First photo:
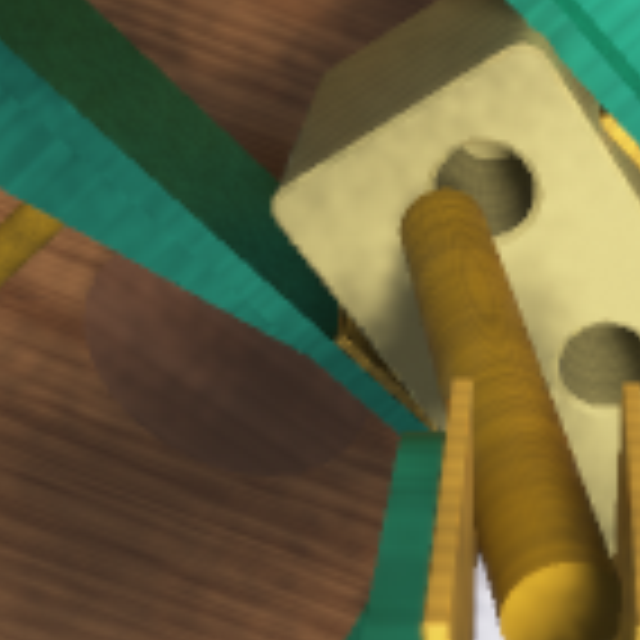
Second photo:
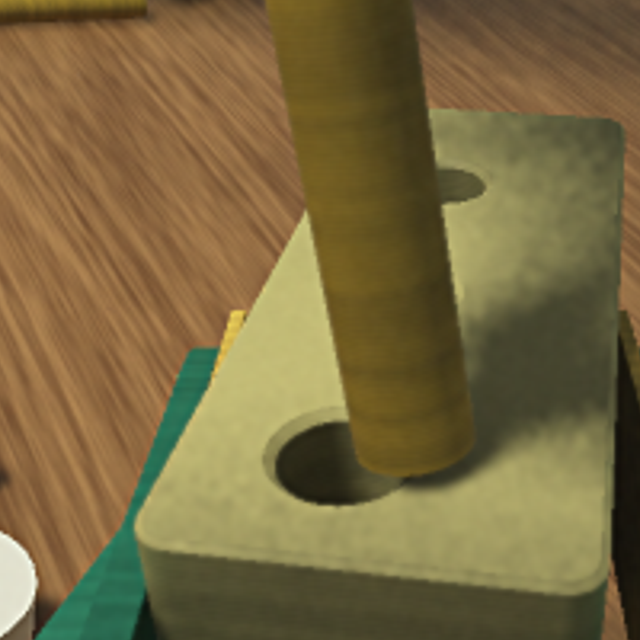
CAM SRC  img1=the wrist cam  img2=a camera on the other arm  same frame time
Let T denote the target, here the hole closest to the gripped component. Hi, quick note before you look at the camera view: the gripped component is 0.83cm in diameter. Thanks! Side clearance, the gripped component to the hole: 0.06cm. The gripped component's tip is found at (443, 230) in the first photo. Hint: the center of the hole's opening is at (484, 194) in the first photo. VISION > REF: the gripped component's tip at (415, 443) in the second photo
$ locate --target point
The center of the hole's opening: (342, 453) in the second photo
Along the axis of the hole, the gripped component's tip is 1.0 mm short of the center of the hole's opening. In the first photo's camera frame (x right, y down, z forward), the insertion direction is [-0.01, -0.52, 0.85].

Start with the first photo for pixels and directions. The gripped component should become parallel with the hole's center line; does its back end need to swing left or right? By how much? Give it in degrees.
left, 11 deg

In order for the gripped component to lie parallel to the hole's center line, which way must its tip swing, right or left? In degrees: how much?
right, 11 deg

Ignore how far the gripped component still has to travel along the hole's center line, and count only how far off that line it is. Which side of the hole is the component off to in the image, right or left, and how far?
Left, 3.4 mm

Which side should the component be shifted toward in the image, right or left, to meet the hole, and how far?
Right, 3.4 mm

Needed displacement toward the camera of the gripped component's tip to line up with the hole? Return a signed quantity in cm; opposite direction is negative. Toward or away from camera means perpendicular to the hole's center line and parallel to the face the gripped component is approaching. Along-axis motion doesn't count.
0.38

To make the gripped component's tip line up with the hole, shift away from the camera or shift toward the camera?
toward
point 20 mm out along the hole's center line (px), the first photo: (474, 288)
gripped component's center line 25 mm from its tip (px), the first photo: (483, 358)
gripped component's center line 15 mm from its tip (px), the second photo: (380, 239)
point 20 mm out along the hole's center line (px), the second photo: (326, 190)
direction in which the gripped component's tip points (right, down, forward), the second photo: [0.14, 0.89, 0.43]
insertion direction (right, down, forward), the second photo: [0.01, 0.83, 0.55]
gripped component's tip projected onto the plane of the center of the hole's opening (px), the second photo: (415, 453)
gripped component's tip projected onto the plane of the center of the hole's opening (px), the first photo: (444, 225)

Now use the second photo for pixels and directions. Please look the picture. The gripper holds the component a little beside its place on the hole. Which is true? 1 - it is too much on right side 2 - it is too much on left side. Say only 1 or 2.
1

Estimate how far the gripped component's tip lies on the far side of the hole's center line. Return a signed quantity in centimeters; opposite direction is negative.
-0.04

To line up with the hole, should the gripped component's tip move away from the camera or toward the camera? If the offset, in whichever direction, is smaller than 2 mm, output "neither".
neither

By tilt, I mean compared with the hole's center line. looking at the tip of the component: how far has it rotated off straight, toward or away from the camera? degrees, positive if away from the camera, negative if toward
-8°

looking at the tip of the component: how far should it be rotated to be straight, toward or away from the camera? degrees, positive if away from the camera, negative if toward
+8°
